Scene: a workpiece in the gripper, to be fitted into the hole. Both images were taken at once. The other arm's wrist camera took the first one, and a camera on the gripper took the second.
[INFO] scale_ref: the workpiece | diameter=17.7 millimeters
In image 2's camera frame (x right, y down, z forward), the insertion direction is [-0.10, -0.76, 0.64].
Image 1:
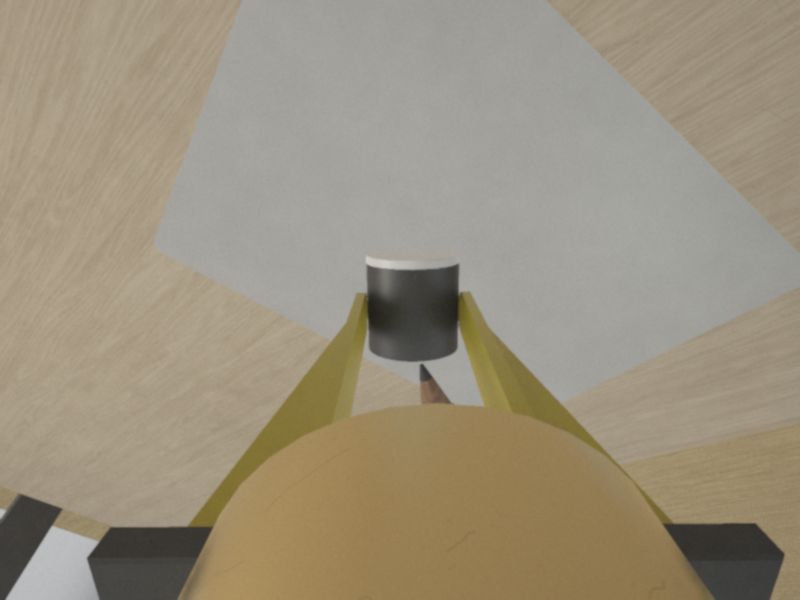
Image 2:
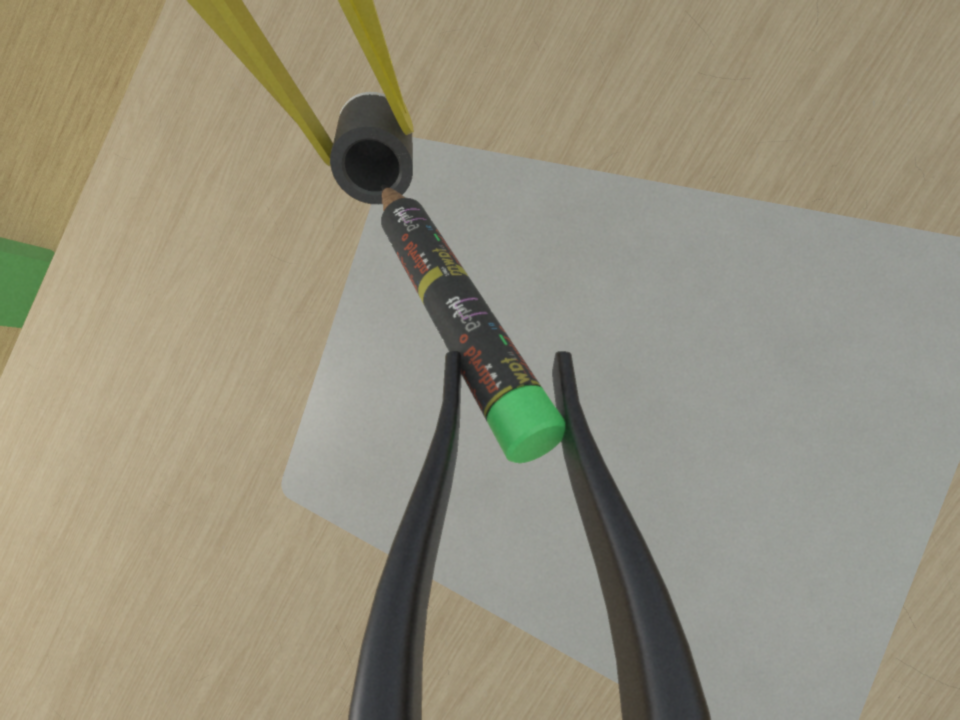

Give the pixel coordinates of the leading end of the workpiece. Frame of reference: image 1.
[421, 364]

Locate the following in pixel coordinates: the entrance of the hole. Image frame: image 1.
[413, 345]

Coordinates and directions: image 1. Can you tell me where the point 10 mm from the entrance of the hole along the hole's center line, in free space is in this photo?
[413, 369]

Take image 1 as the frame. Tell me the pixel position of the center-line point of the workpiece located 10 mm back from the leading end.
[428, 385]

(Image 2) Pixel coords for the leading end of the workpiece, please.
[383, 186]

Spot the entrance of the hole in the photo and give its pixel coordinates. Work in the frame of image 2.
[372, 168]

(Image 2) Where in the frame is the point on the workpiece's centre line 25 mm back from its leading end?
[403, 218]

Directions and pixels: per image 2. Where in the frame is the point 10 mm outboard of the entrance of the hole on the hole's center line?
[371, 180]

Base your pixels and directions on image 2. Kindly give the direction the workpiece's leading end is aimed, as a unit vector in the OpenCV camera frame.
[-0.42, -0.71, 0.57]

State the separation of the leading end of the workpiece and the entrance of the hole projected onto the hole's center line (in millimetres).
9.8

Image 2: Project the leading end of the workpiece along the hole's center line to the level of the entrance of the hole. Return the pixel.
[384, 174]

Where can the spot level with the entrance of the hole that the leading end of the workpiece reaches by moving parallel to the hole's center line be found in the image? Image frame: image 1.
[421, 341]

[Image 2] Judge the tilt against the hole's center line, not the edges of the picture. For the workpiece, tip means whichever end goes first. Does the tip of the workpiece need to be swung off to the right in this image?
Yes.

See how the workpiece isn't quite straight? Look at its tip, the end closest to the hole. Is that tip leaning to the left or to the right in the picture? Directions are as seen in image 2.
Left

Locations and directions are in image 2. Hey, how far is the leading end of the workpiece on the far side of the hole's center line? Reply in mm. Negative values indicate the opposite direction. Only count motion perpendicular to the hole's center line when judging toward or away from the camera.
1.8

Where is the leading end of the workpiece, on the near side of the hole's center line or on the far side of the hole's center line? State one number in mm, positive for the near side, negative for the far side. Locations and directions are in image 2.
-1.8

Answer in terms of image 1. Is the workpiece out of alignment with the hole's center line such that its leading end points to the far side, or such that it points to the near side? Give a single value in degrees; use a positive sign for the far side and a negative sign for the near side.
-8
